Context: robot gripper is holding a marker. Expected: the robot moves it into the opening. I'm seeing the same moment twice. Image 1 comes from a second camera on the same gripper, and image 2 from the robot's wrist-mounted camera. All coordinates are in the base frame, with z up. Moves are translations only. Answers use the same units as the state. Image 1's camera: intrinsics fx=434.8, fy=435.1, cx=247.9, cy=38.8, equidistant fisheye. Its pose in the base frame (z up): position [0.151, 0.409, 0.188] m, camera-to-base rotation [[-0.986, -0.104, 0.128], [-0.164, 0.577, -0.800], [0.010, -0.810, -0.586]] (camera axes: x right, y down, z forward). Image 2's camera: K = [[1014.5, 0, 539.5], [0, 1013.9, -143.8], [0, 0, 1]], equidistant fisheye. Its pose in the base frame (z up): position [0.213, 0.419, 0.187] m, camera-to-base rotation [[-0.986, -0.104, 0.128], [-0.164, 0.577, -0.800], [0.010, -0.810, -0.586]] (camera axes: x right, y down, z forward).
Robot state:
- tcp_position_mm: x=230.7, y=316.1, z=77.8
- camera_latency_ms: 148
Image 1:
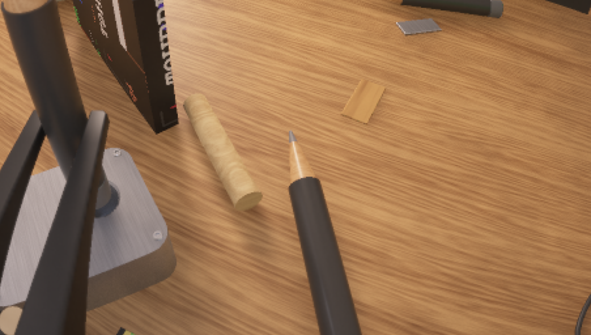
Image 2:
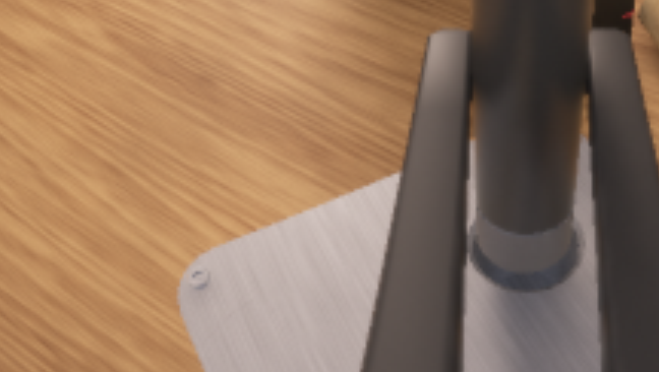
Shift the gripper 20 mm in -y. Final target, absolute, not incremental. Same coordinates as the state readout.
x=230.7, y=296.1, z=77.8

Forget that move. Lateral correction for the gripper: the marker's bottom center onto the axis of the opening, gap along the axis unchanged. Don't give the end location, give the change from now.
x=-0.1, y=-1.3, z=0.0
